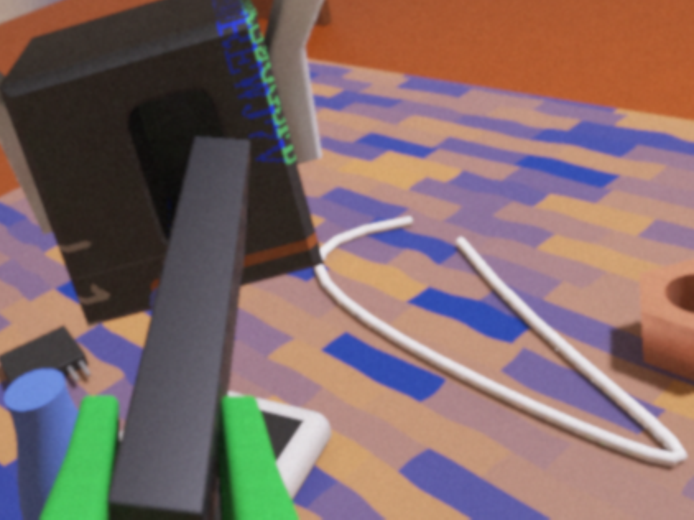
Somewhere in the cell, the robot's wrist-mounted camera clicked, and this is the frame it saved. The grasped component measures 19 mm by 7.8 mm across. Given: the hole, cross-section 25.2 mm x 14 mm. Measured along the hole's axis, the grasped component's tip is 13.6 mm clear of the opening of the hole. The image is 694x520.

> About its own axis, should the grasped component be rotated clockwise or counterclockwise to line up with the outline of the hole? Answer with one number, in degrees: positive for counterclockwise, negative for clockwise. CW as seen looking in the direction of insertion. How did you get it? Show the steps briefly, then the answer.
Across its leading end, its midline runs from [192, 194] to [247, 198]
Matched to the hole, that would run from [193, 201] to [246, 191]
So it's rolled about 18° clockwise
Final answer: 18
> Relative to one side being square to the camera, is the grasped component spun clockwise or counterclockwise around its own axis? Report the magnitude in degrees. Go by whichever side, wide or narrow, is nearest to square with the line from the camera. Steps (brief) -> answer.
Across its leading end, its midline runs from [192, 194] to [247, 198]
Square to the camera, that would run from [193, 191] to [247, 201]
So it's rolled about 6° counterclockwise
Final answer: 6° counterclockwise
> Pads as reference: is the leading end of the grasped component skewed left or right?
right
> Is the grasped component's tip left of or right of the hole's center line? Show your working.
Leading end at [220, 196], hole at [187, 171]
Gap along the axis ≈ 13.6 mm
Pushed straight in, it lands at [216, 163]
Its miss has a component of 28.8 px right
Scale that way ≈ 6.35 px/mm
Offset = 28.8 / 6.35 = 4.5 mm
Final answer: right
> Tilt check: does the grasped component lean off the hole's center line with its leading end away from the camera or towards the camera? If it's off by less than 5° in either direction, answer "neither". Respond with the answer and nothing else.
towards
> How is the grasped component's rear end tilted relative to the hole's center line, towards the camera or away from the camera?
away
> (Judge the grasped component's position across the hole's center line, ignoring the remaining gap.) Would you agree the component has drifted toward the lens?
Yes
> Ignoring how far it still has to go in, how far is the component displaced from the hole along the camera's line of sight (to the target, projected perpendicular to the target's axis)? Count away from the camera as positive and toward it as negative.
-1.0 mm
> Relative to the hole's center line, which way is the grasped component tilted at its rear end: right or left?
left
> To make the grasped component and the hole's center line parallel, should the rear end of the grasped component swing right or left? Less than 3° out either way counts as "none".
right
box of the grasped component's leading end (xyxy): [191, 136, 250, 253]
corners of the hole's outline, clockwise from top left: [121, 110], [208, 85], [251, 229], [168, 251]
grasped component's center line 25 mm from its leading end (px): [201, 308]
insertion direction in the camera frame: [0.01, -0.31, 0.95]
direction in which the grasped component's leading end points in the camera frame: [0.14, -0.46, 0.88]
